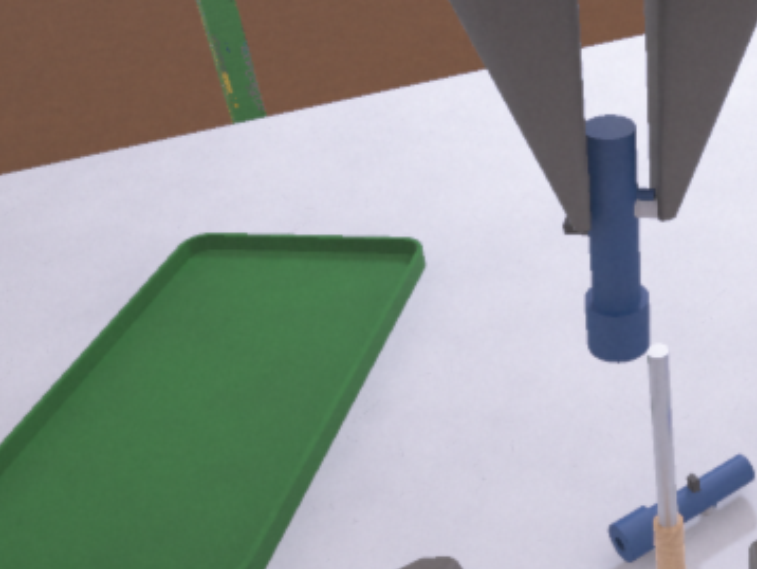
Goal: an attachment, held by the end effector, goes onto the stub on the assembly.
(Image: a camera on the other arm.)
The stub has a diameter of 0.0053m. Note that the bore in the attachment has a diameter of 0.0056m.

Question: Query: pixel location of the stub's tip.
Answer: (657, 350)
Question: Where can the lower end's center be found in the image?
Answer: (619, 343)
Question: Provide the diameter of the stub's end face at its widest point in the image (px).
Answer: 22 px
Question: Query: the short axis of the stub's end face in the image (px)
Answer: 14 px
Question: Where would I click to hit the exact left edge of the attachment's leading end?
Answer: (587, 345)
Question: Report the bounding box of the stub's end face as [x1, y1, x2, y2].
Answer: [646, 343, 668, 357]
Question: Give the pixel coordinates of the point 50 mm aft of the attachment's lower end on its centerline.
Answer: (610, 158)
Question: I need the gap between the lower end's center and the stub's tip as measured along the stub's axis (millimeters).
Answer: 5 mm
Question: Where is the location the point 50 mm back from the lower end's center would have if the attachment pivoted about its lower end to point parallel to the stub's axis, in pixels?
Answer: (602, 157)
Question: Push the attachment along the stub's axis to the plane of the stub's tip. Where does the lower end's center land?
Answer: (620, 359)
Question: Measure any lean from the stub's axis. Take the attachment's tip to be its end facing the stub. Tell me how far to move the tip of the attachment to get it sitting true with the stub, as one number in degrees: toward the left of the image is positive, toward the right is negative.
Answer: -2°
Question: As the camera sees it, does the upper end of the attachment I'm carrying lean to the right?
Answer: Yes
